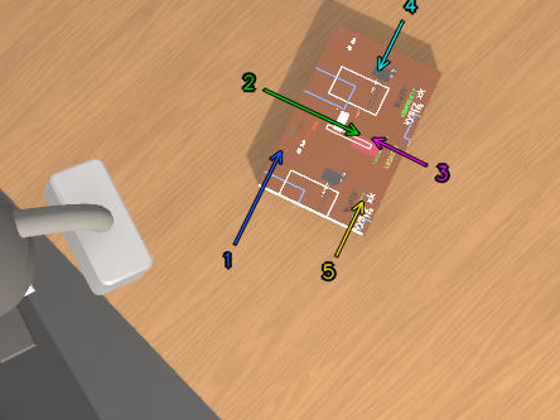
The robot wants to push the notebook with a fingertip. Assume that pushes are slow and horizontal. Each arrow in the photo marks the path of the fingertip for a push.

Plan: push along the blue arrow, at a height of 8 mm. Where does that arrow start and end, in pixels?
From [235, 244] to [280, 151]

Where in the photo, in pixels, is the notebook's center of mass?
[350, 129]

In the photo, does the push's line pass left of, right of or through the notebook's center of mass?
Left of it

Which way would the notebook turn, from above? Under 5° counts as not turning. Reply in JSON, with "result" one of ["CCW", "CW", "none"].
{"result": "CW"}
